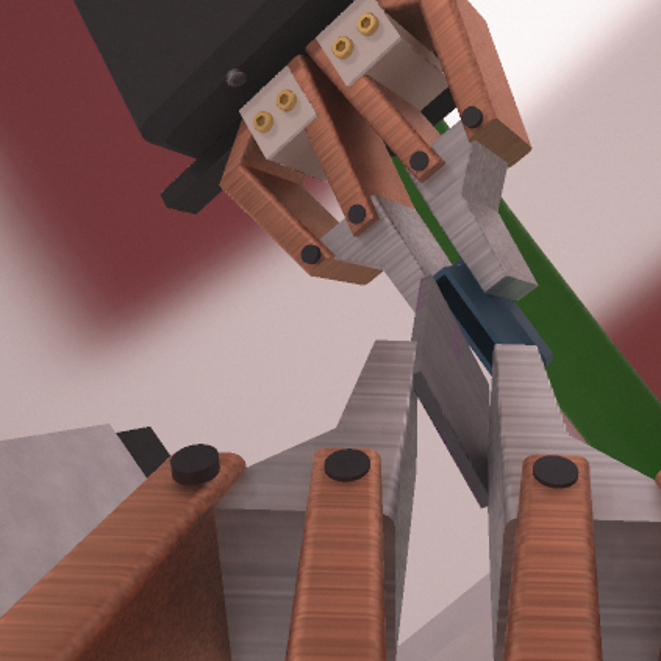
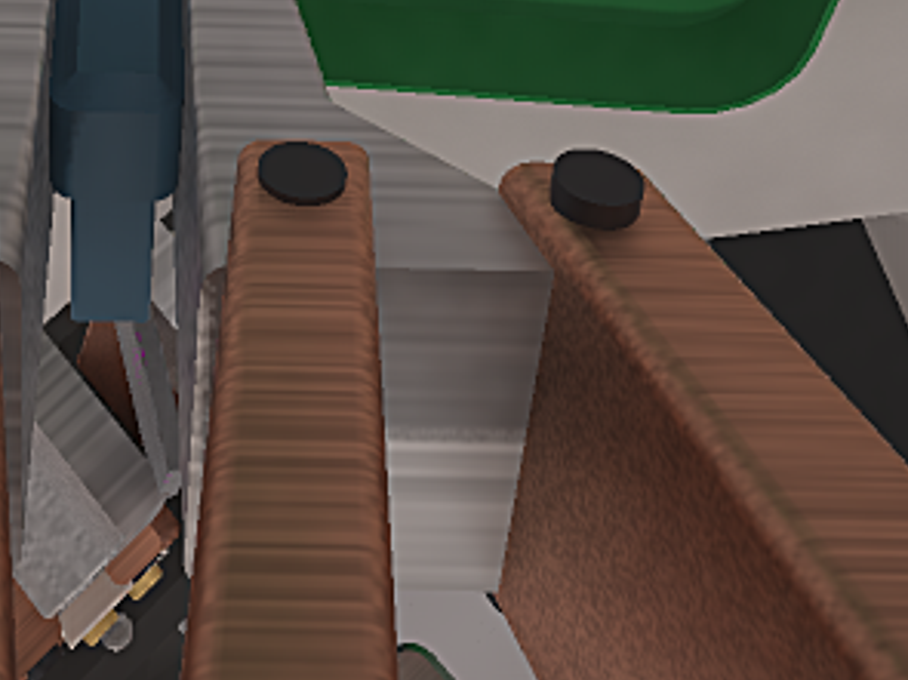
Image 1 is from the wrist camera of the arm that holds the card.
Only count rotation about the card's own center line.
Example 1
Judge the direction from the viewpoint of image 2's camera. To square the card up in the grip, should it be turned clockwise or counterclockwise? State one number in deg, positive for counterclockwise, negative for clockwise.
27
